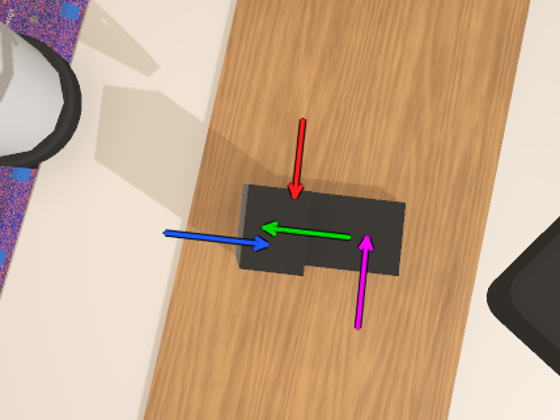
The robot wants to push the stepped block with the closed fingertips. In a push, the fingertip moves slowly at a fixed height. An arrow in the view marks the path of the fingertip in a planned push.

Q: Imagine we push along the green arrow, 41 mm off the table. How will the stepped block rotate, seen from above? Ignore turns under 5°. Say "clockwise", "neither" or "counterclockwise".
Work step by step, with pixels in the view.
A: The push goes from (349, 237) to (264, 227).
In the view, it goes mostly left.
The center of mass is at (290, 227). Projected to the push's height, it's at (295, 230).
The push's line passes through the center of mass.
Pushing left, through the center of mass, slides it with almost no turn.
Answer: neither
